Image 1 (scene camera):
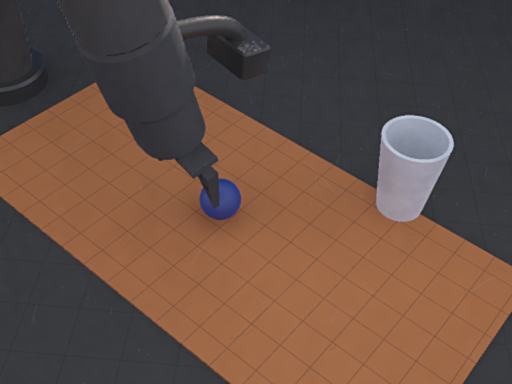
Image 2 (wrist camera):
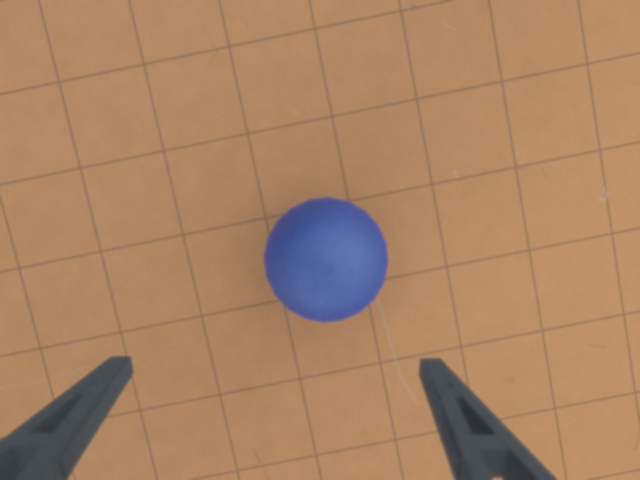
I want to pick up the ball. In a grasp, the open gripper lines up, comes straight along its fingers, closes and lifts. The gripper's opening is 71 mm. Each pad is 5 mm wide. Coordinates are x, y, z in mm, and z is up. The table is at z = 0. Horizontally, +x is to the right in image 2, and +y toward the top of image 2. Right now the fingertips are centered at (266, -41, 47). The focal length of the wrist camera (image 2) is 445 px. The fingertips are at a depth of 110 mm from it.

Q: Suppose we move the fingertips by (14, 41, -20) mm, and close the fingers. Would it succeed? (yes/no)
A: no
